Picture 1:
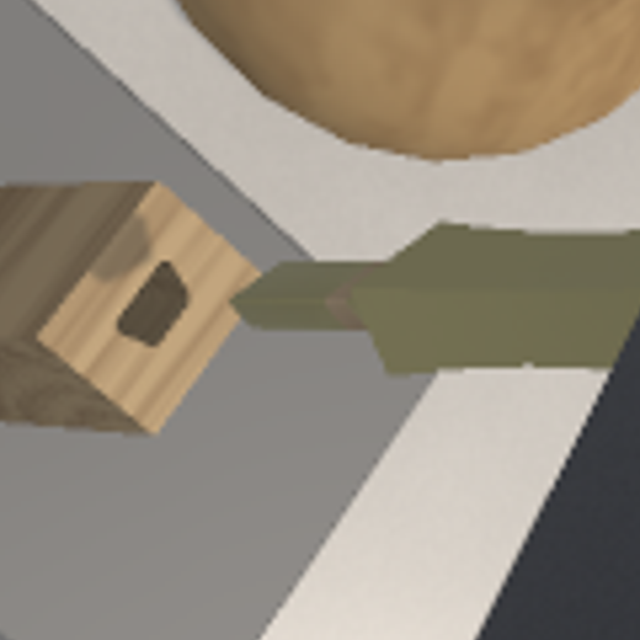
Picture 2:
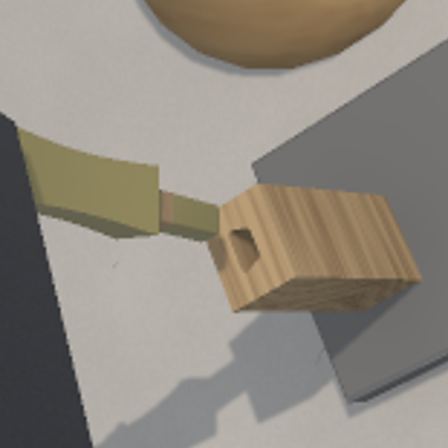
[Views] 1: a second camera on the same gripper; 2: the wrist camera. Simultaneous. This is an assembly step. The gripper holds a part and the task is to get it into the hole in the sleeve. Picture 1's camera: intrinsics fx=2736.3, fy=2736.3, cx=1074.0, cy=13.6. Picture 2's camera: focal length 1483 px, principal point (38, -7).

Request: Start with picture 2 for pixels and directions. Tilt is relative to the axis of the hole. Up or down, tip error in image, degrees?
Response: Down 6°

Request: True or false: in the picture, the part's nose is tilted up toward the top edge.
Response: False

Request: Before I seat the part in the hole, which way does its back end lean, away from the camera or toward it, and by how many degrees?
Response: Toward the camera, by 2 degrees.

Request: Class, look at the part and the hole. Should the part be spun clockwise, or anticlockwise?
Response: anticlockwise

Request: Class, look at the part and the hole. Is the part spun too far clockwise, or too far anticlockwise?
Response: clockwise
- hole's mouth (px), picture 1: (156, 307)
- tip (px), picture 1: (263, 297)
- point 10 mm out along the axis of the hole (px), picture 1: (244, 310)
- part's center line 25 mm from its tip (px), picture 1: (557, 298)
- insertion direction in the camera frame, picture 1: [-0.74, 0.06, 0.67]
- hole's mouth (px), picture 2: (245, 247)
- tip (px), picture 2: (210, 221)
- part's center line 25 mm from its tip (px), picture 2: (68, 184)
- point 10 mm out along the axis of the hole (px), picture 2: (191, 245)
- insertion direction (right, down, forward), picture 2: [0.70, 0.15, 0.70]
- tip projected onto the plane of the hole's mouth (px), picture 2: (249, 223)
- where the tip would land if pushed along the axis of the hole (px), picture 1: (198, 296)
